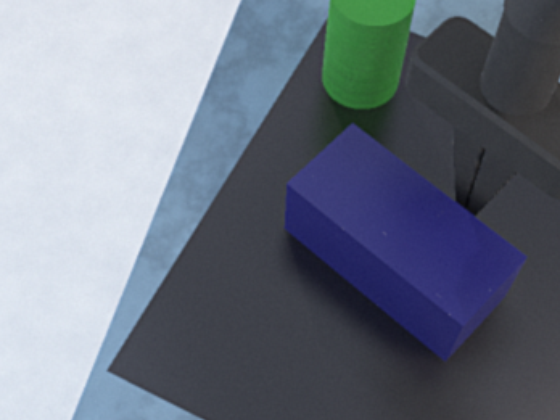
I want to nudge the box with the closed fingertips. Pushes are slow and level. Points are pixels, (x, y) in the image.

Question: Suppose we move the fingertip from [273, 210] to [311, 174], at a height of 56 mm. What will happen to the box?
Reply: It slides, and turns clockwise by about 10° (seen from above).
